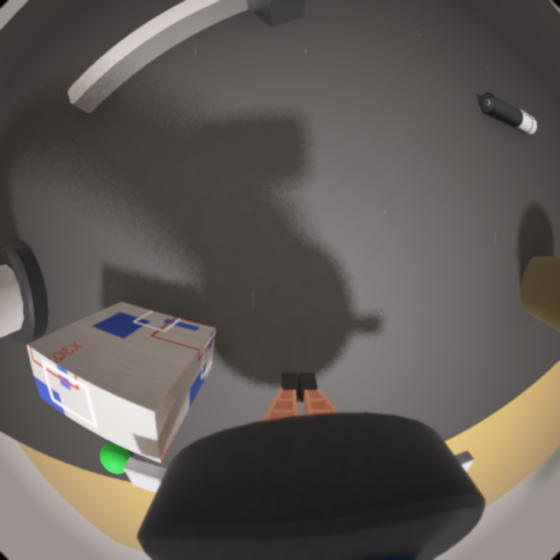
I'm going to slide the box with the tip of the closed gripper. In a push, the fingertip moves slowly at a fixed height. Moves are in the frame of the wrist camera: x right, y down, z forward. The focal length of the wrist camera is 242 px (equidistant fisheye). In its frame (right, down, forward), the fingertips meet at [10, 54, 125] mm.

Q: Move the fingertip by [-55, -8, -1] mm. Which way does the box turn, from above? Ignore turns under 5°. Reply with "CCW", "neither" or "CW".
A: neither
